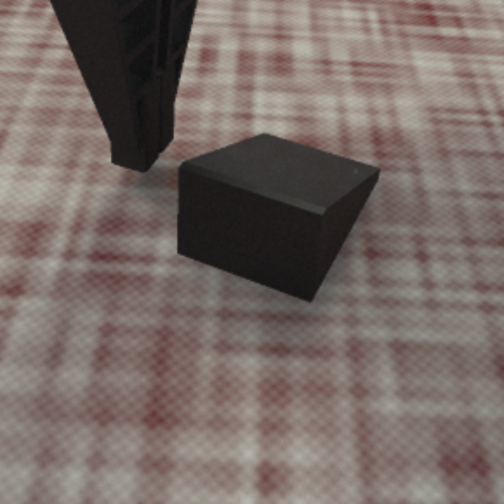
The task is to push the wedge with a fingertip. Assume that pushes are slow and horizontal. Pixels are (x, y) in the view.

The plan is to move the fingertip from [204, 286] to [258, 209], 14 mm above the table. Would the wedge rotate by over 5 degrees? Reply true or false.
false
